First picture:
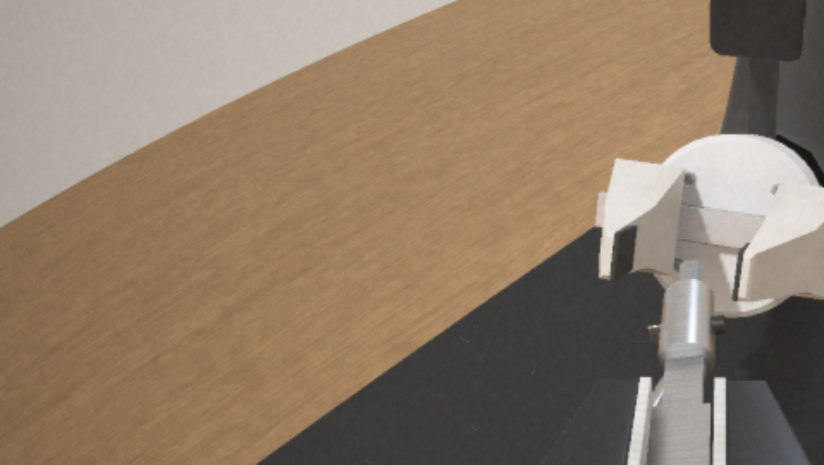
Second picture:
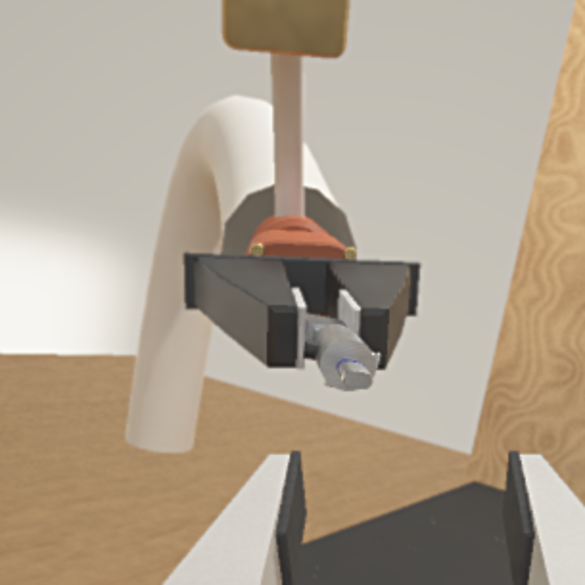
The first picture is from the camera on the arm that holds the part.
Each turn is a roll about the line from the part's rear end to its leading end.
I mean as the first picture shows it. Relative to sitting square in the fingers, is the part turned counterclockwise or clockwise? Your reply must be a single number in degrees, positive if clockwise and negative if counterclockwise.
-9
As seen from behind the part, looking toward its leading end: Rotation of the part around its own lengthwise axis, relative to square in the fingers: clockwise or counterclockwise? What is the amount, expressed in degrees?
9° counterclockwise
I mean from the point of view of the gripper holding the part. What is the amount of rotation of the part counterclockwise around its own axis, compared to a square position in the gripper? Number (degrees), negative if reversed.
9
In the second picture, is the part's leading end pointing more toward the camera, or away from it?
toward
